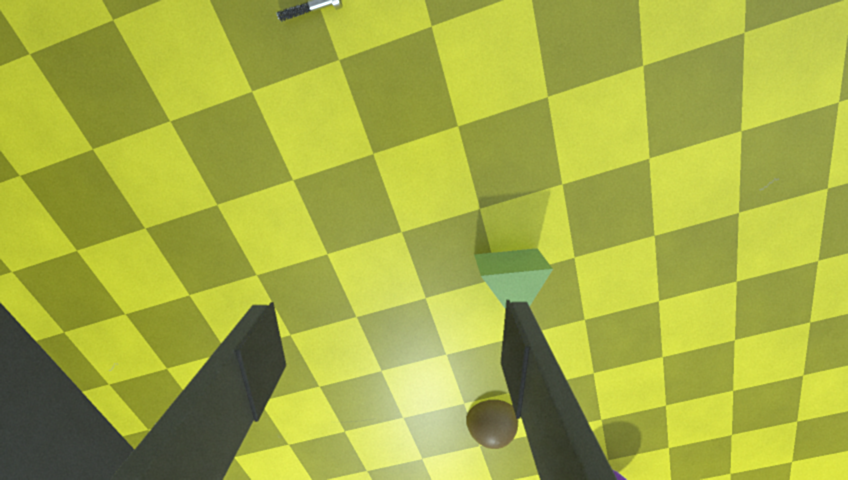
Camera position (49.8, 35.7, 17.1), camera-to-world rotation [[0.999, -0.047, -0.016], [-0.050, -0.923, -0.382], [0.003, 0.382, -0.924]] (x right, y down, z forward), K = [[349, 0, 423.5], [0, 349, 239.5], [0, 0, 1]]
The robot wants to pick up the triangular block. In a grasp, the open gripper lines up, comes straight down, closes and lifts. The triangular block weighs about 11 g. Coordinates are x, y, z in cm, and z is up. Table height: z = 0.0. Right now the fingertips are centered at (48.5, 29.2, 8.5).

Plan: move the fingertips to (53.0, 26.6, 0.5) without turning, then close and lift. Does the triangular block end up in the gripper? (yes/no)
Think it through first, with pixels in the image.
Open fingertips: (430, 275) and (552, 274)
Their height above the table: 0.5 cm
Way in: clear.
The fingers overlap it by 2.0 cm from their tips.
Width at the pads: 3.1 cm
Once gripped, the pads press on it about 5° from head-on.
Weight: about 11 g
Center of mass: (511, 278), 0.2 cm horizontally from the middle of where it's gripped
The pads can hold that.
Answer: yes
